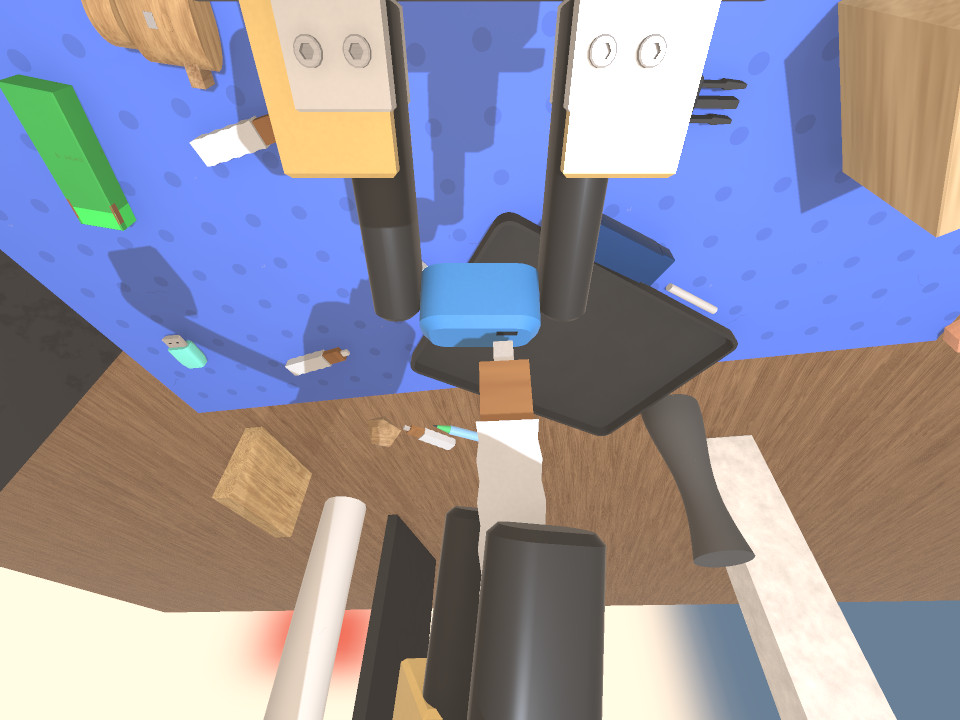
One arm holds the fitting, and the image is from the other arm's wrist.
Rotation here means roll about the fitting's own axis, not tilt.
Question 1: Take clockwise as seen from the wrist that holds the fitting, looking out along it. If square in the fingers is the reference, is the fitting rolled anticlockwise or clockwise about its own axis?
Anticlockwise

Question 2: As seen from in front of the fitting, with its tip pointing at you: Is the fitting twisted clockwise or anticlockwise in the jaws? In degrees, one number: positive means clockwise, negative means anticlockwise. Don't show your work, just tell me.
25.1

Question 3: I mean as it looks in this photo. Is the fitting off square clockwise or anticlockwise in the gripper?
Anticlockwise

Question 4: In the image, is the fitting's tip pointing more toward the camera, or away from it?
Away
